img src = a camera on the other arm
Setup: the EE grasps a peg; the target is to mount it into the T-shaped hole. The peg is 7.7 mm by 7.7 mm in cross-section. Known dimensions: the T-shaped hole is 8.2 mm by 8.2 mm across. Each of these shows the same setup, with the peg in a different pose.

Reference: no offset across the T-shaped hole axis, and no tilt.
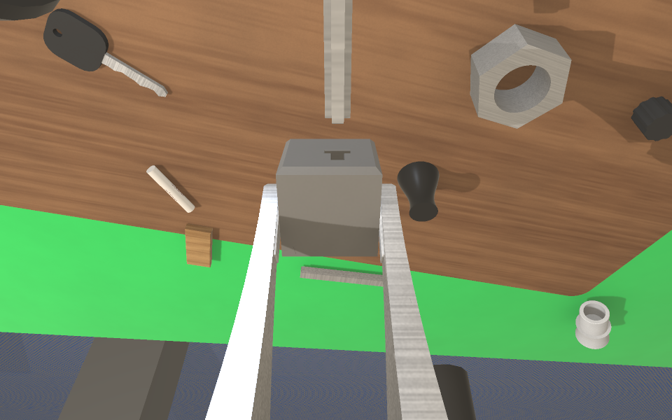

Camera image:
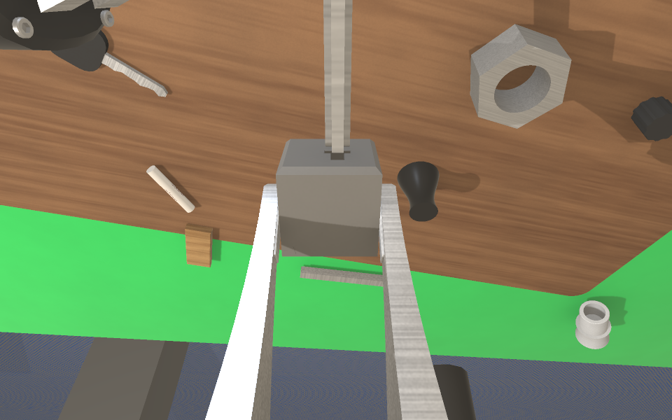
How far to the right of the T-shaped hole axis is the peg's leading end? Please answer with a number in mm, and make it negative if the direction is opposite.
0.0
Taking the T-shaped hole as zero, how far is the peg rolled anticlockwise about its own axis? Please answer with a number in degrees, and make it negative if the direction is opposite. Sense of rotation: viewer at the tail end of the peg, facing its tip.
0.0
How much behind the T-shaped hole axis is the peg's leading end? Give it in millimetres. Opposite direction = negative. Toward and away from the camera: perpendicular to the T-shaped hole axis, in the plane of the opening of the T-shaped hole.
-0.1
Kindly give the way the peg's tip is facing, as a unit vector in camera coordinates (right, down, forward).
[0.00, 0.88, 0.48]

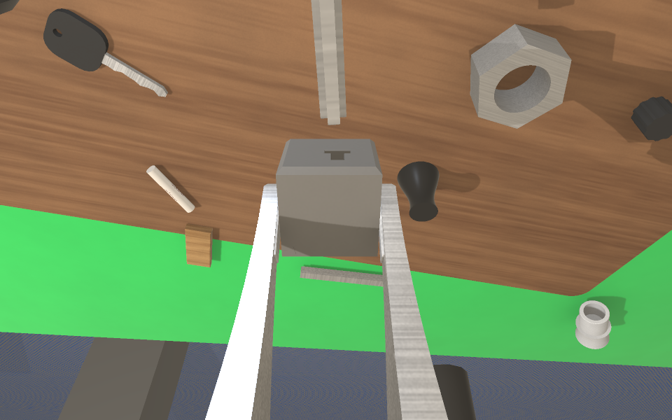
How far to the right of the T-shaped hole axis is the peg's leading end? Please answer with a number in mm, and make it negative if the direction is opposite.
-1.2
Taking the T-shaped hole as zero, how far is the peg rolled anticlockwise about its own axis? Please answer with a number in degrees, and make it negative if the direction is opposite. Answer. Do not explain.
1.9
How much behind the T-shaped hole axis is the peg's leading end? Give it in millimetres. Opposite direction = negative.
-2.5
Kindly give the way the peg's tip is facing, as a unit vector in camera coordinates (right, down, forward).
[0.05, 0.83, 0.55]

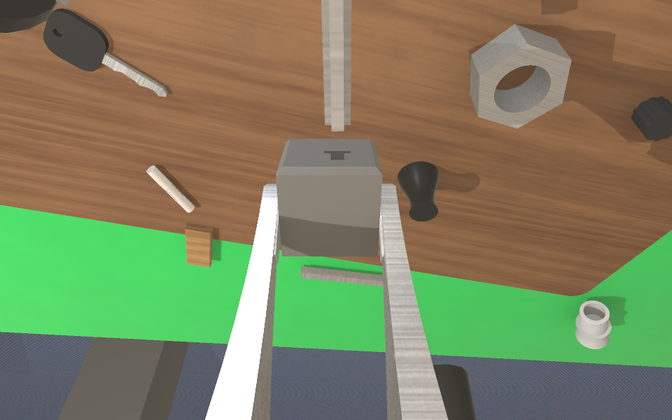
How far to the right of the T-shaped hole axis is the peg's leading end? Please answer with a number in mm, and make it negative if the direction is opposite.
0.0
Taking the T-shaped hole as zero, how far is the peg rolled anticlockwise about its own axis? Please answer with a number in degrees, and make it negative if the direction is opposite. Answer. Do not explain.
-0.4
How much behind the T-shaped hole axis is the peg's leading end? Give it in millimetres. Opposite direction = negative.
-2.7
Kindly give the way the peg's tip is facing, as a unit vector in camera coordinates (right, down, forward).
[0.01, 0.86, 0.50]

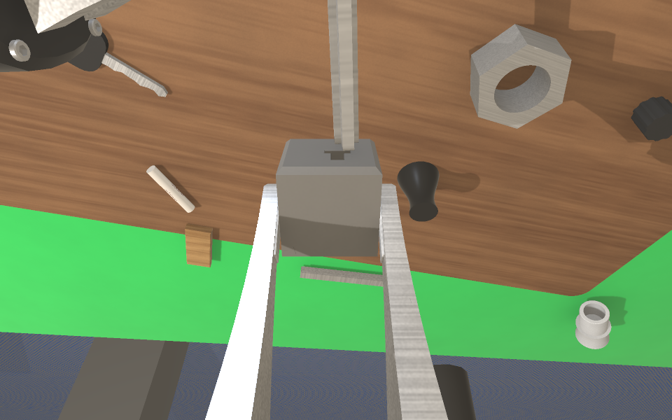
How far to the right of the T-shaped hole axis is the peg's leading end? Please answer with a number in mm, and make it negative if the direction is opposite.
3.0
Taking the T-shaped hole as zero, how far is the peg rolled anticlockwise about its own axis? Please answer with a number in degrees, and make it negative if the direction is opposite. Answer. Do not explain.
4.4
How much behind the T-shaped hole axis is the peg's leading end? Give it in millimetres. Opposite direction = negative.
2.7
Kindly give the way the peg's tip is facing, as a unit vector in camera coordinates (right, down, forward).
[0.04, 0.84, 0.54]

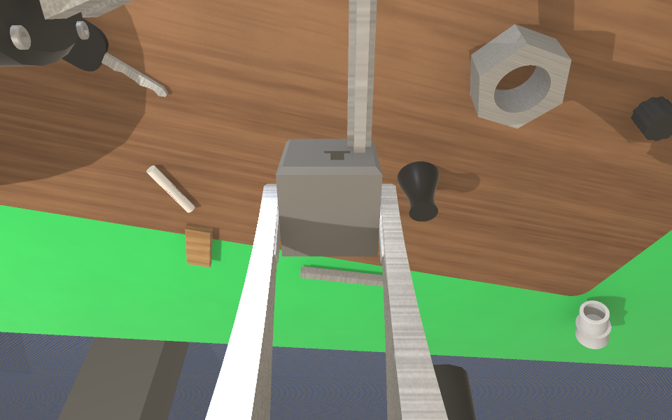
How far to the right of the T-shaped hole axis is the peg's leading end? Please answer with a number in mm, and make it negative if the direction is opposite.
6.8
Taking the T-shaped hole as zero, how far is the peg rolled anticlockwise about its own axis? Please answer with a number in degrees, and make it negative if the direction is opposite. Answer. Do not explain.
-1.4
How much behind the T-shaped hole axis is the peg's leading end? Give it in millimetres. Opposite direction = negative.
3.8
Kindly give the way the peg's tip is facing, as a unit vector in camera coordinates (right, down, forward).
[0.00, 0.90, 0.44]

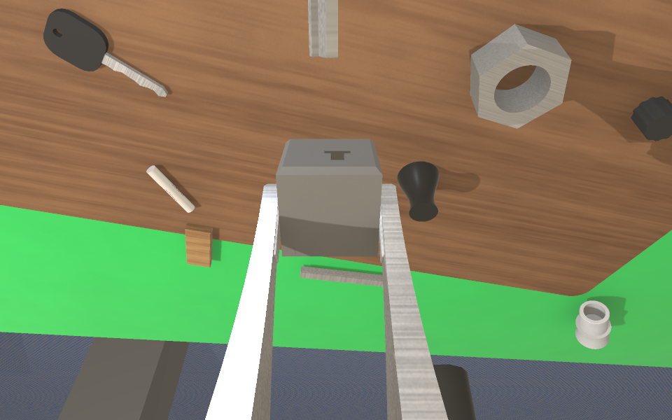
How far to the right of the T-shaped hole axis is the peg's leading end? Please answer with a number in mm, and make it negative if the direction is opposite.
-3.2
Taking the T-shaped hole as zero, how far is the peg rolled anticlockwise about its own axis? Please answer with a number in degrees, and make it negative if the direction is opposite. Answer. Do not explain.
25.5
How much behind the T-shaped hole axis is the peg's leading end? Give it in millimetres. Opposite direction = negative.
6.0
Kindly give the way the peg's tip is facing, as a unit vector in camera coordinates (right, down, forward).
[0.00, 0.90, 0.43]
